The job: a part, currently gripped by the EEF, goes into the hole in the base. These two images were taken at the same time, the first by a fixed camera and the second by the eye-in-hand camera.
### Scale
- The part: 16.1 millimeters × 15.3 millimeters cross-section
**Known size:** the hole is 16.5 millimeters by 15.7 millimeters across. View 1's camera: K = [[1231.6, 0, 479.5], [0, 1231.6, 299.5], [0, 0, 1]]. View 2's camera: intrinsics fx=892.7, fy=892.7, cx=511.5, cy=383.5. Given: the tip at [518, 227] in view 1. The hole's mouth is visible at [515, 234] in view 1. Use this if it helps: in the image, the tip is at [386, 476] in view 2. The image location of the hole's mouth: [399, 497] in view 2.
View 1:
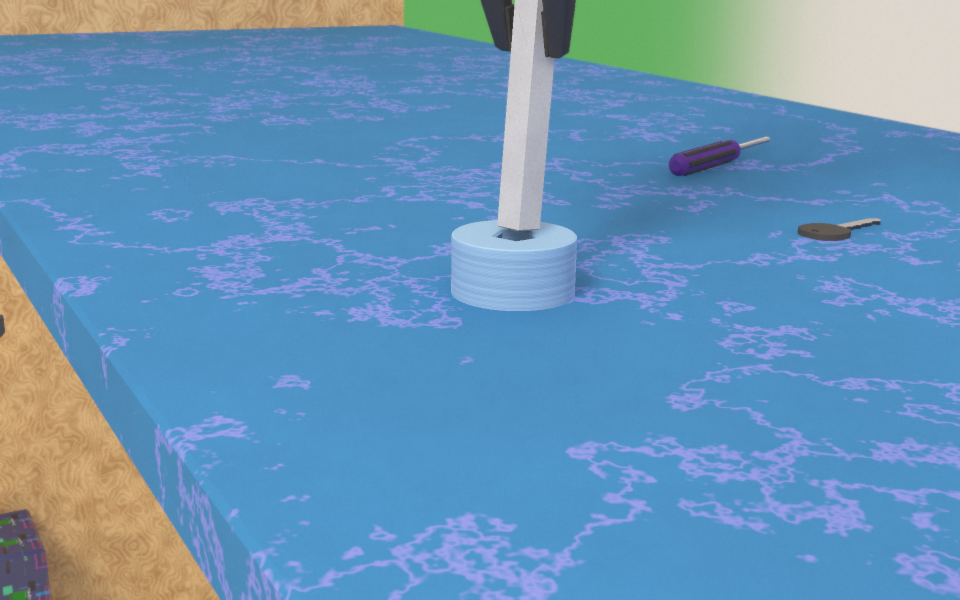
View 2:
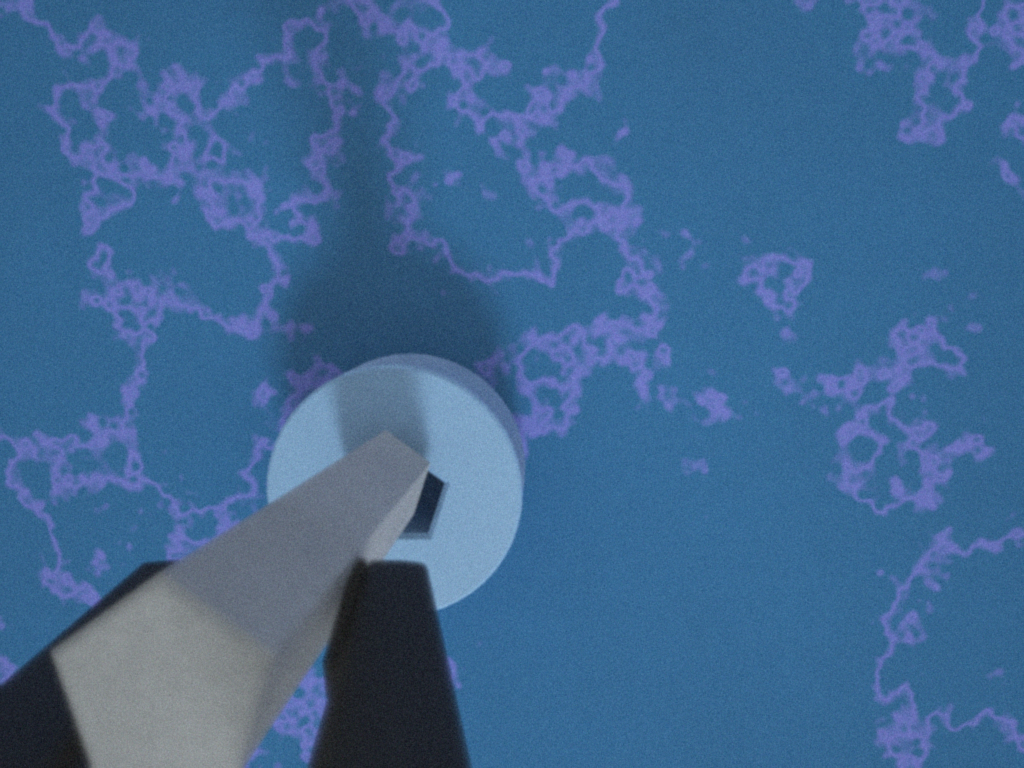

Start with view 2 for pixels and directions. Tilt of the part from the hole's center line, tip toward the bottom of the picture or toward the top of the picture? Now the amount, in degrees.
down, 4°

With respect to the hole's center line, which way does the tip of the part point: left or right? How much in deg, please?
left, 1°

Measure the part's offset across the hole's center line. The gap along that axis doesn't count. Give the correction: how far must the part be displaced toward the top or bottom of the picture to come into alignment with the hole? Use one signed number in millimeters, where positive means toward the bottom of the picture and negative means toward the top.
+4.4 mm
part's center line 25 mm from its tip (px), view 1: [523, 162]
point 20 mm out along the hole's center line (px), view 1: [517, 182]
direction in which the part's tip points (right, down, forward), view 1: [-0.07, 0.97, 0.25]
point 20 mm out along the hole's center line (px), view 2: [379, 528]
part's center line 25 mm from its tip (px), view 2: [360, 501]
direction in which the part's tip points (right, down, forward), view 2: [0.02, -0.05, 1.00]
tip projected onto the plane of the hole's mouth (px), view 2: [388, 473]
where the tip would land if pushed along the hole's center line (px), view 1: [518, 231]

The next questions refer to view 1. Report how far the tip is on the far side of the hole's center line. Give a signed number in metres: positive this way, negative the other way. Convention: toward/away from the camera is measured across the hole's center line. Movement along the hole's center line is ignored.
0.0048

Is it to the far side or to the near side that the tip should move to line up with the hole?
near side
